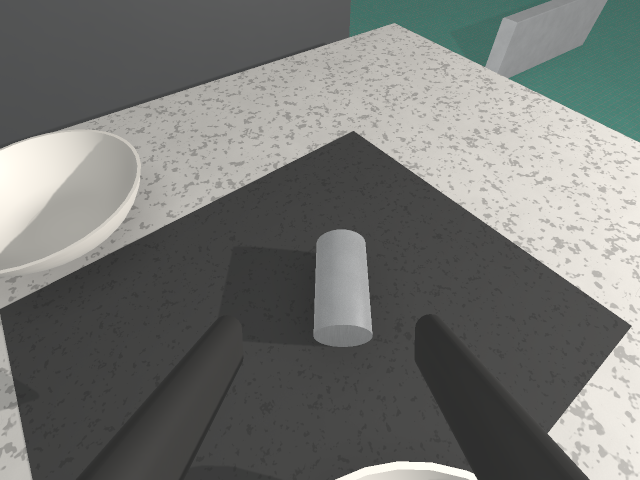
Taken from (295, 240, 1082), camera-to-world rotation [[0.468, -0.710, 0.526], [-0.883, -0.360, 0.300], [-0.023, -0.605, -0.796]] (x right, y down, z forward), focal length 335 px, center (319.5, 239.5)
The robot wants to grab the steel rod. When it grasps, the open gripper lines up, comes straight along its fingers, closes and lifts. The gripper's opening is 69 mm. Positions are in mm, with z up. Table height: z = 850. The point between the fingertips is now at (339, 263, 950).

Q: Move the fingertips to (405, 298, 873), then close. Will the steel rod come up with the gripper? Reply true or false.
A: true

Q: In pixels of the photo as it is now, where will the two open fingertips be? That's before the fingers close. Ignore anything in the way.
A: (279, 278) and (375, 278)

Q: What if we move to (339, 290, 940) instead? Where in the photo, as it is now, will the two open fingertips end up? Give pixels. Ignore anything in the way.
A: (197, 322) and (350, 321)

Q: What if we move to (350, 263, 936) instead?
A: (263, 332) and (415, 332)

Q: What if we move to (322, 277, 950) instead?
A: (188, 361) and (364, 361)
